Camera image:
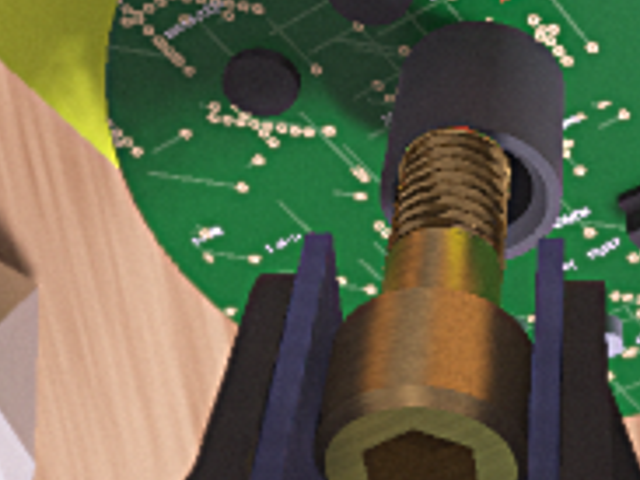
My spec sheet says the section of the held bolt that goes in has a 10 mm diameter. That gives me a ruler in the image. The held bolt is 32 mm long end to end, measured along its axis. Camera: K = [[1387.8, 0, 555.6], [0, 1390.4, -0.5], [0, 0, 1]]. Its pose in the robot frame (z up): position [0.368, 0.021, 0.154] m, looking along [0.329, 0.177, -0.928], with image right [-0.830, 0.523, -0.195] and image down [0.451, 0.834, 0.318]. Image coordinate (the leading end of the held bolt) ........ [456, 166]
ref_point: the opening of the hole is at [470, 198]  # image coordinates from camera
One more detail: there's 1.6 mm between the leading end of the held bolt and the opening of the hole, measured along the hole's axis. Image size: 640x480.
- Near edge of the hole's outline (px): [476, 150]
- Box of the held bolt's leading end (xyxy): [402, 125, 509, 206]
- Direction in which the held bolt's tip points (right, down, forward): [0.02, -0.57, 0.82]
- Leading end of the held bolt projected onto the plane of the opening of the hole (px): [457, 154]
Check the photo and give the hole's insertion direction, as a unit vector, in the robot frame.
[0.00, -0.32, -0.95]
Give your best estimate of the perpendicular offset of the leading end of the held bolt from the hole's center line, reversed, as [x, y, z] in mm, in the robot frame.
[2.1, 4.7, -1.6]
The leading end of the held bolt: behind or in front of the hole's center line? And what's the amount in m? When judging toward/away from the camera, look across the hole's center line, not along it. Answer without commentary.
In front, 0.0051 m
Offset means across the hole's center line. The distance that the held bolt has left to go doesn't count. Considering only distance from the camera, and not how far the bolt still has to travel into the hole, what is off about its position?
It is too close to the camera
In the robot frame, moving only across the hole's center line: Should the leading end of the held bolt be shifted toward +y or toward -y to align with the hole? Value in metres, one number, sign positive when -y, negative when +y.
-0.0047
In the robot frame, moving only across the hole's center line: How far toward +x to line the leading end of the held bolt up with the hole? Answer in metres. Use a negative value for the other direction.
+0.0021
